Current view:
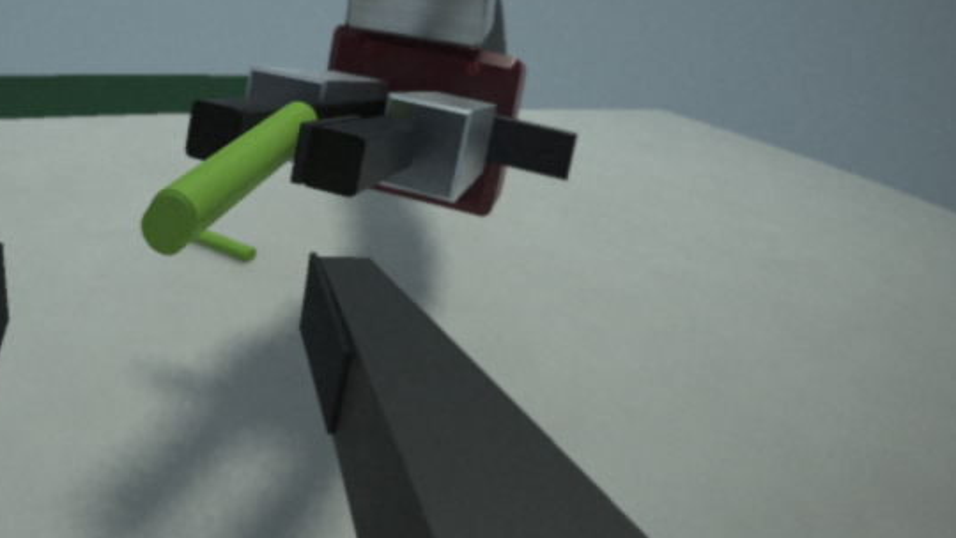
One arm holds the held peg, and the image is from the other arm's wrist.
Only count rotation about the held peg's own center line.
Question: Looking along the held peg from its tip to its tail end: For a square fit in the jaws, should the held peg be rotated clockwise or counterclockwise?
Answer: counterclockwise
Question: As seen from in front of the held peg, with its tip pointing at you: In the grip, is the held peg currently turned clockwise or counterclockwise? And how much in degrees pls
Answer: clockwise, 28°
